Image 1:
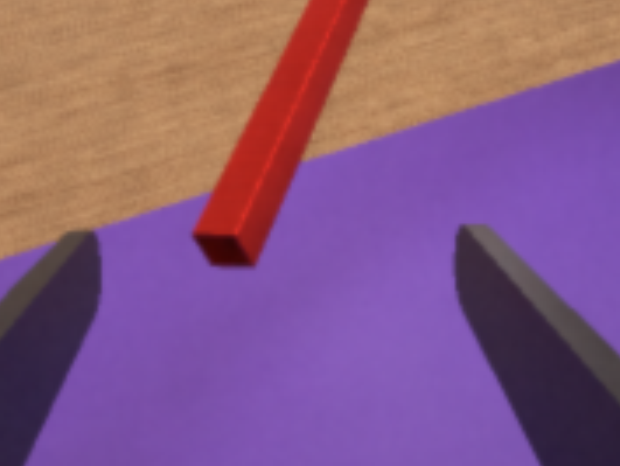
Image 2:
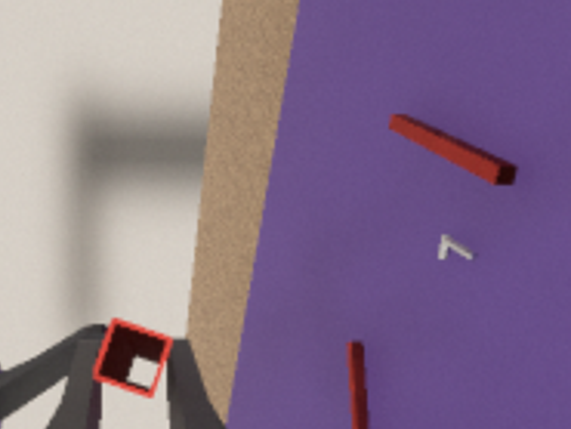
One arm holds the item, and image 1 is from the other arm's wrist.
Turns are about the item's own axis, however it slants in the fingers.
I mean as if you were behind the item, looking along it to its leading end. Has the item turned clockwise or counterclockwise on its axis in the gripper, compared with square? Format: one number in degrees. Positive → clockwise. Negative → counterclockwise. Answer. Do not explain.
+20
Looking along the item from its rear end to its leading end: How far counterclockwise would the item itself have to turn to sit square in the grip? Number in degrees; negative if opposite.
+20
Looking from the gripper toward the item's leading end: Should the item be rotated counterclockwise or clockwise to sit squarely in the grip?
Counterclockwise
